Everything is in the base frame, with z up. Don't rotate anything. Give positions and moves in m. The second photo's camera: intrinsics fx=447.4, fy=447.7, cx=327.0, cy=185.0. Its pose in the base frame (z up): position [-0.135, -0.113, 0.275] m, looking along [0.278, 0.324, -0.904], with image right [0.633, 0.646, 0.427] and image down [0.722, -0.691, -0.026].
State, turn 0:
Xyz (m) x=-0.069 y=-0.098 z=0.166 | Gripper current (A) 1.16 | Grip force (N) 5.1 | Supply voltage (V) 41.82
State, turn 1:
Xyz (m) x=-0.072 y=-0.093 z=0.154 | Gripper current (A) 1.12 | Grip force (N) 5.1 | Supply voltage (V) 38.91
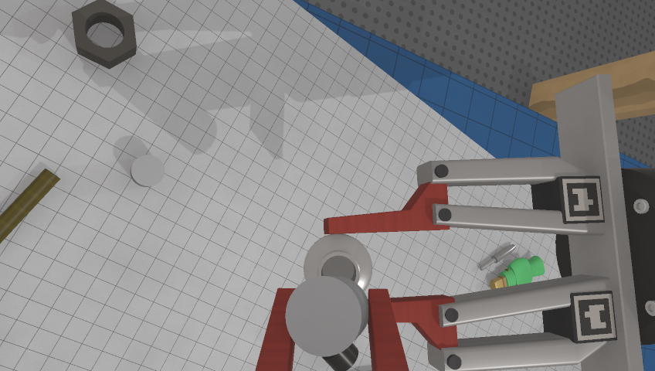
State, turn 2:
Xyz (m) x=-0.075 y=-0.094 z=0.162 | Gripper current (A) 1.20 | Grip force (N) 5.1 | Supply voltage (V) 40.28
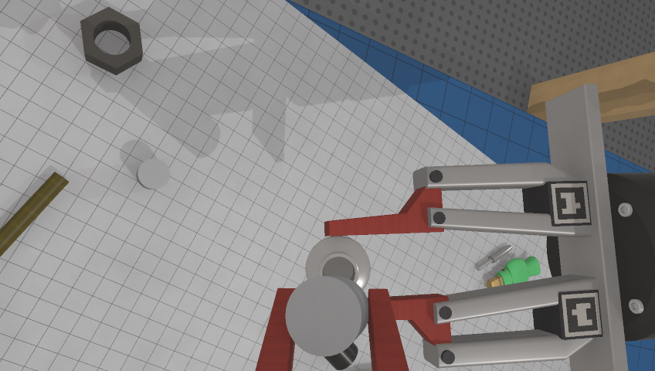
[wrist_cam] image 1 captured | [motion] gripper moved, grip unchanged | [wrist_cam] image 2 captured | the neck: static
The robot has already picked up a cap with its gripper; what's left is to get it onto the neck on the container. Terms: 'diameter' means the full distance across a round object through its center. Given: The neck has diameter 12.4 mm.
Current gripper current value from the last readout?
1.20 A

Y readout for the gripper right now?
-0.094
